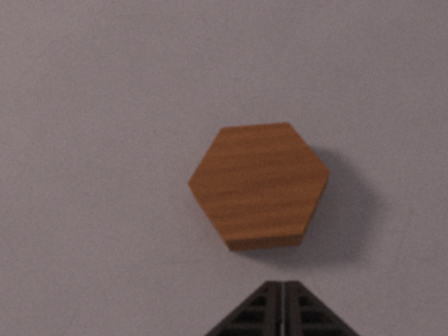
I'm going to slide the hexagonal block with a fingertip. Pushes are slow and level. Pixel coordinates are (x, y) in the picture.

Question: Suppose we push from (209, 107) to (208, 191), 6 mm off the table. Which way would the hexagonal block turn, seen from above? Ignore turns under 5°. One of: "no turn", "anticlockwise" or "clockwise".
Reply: anticlockwise
